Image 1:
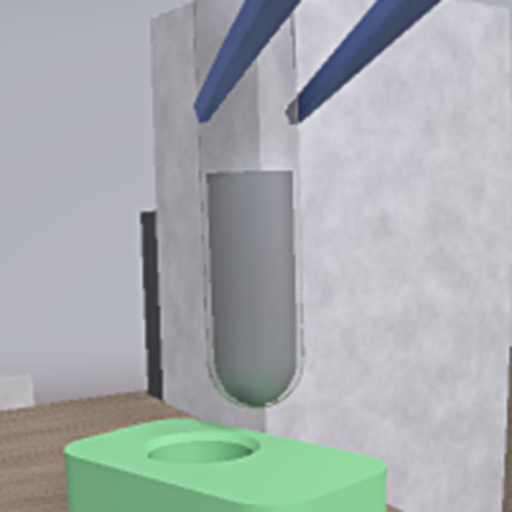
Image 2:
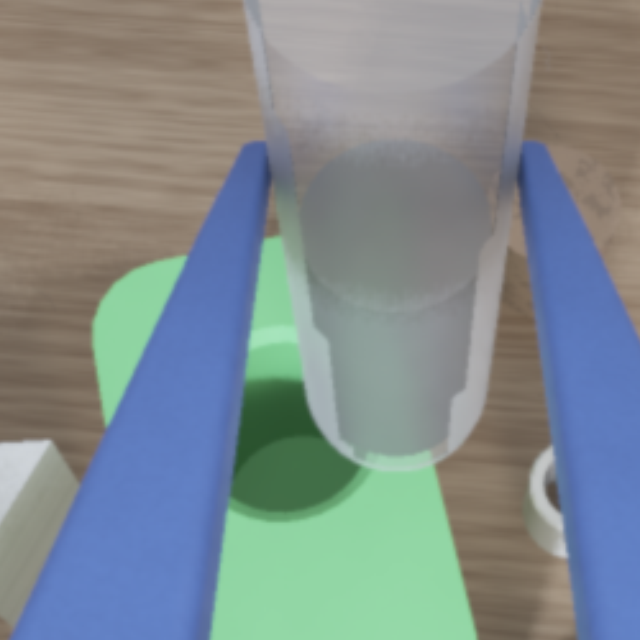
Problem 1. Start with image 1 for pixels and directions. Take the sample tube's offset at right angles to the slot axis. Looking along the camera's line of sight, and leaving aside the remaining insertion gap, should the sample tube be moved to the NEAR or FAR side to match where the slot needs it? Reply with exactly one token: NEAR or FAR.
NEAR
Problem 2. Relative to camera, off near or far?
Far
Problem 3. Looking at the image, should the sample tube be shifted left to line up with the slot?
Yes
